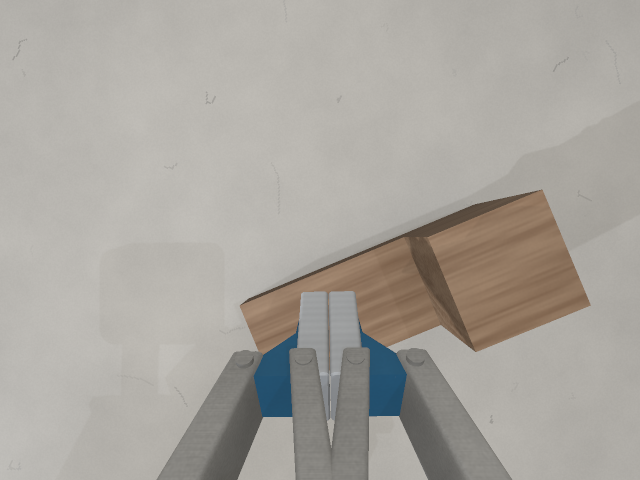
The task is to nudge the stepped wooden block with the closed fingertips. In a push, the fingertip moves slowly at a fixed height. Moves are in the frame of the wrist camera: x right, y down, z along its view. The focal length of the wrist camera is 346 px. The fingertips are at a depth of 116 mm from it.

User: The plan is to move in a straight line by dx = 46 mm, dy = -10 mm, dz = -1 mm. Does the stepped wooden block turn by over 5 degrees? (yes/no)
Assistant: no
